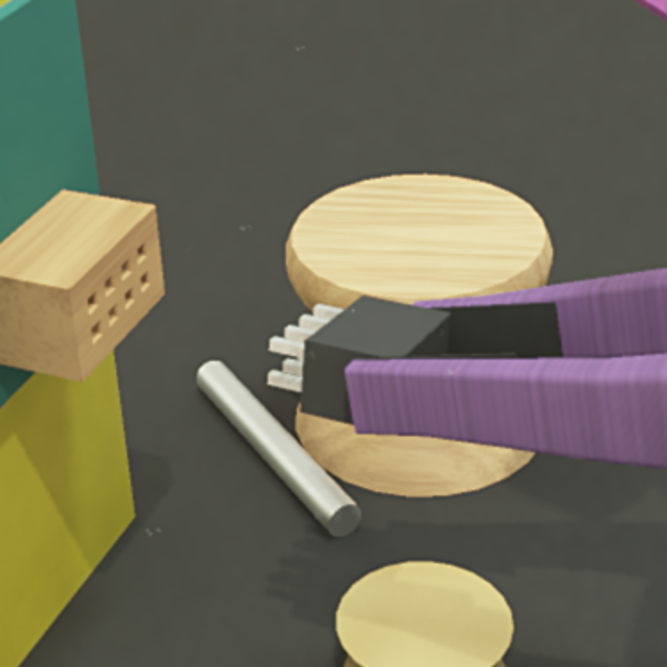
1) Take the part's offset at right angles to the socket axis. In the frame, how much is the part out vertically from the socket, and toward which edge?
3.9 mm, toward the bottom edge
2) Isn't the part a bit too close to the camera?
No
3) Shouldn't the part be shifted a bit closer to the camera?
Yes
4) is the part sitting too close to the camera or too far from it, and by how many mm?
too far from the camera, 2.9 mm
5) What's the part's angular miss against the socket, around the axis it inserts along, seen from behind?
13 degrees clockwise
